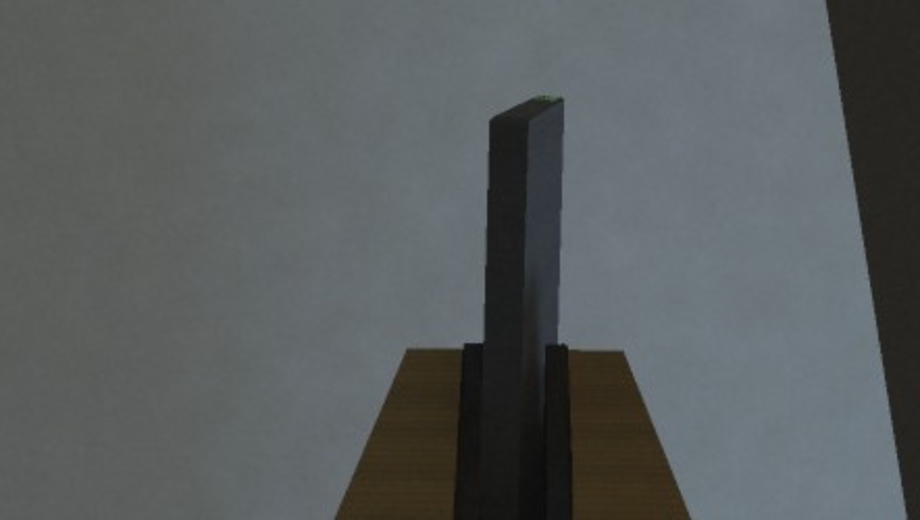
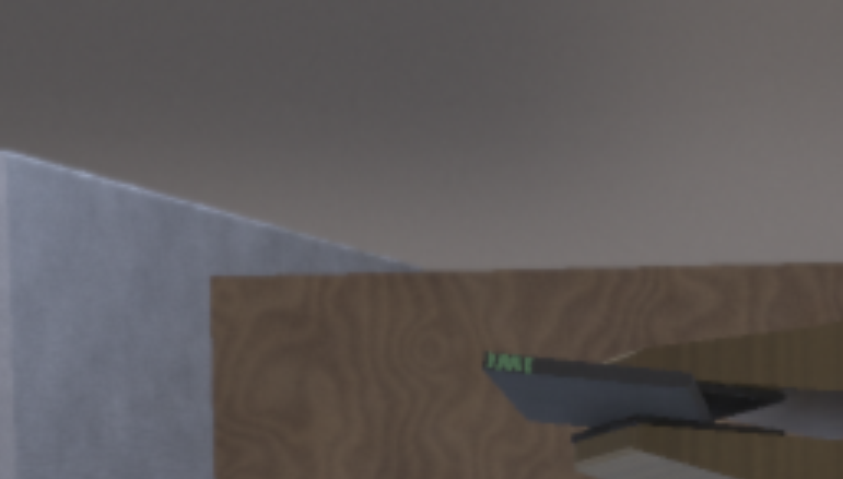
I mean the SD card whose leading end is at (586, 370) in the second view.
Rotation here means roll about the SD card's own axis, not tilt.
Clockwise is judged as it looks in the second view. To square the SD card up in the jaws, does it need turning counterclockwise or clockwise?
counterclockwise
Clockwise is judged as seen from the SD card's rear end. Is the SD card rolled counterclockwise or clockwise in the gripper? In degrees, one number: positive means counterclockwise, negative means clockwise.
6
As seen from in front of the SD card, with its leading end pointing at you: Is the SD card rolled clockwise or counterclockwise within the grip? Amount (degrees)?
clockwise, 6°
